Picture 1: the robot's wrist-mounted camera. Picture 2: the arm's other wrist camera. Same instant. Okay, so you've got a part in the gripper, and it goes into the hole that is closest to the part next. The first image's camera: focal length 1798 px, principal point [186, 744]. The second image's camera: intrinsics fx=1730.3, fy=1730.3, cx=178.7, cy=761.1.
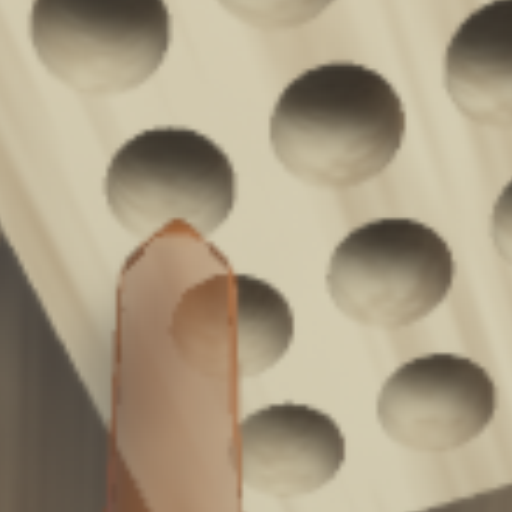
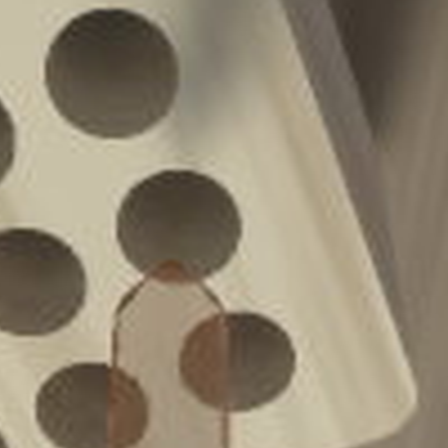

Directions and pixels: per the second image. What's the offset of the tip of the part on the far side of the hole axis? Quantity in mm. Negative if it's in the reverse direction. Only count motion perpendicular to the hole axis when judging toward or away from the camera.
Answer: 0.1
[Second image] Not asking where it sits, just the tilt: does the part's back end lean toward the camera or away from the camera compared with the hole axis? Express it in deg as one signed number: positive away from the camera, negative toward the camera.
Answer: 0
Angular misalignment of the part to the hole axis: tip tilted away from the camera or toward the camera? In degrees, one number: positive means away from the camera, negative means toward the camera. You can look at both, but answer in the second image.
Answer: 0
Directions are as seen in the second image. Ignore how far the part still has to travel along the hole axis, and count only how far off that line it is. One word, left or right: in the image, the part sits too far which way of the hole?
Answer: left
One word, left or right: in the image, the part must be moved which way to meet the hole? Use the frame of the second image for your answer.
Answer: right
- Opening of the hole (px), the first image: [170, 188]
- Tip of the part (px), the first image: [177, 231]
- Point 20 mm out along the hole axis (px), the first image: [169, 276]
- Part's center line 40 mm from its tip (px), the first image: [175, 434]
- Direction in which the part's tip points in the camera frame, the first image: [0.00, -0.72, 0.69]
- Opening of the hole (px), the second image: [178, 228]
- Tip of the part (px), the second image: [170, 272]
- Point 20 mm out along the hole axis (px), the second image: [178, 313]
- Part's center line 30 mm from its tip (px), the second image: [169, 412]
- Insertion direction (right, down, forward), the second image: [0.00, -0.72, 0.69]
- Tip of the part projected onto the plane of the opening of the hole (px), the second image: [171, 229]
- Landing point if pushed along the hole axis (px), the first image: [178, 187]
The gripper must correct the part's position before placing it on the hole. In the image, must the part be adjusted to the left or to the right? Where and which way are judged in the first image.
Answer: To the left
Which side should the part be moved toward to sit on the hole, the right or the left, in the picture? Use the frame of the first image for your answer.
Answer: left
